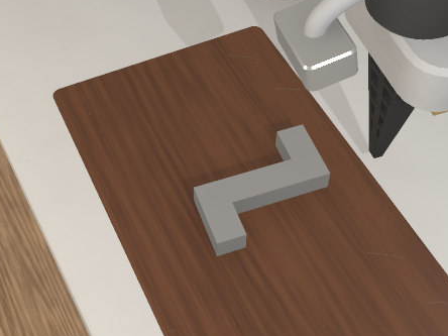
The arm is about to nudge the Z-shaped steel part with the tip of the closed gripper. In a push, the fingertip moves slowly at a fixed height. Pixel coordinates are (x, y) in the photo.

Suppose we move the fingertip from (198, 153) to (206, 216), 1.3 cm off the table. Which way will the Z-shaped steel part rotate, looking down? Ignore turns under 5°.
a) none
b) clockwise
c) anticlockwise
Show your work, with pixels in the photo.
In the photo, it goes mostly down.
The center of mass is at (262, 187).
The push's line passes left of the center of mass.
Pushing down, left of the center of mass, turns it counterclockwise.
Answer: c
